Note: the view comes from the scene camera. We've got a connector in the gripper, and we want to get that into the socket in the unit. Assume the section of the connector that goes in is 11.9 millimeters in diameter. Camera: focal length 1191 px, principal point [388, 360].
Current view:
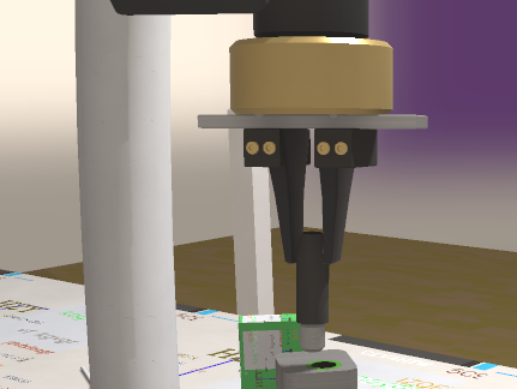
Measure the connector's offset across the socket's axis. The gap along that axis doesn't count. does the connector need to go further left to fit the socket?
no
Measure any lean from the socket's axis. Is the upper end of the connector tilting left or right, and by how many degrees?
Right, 1.8 degrees
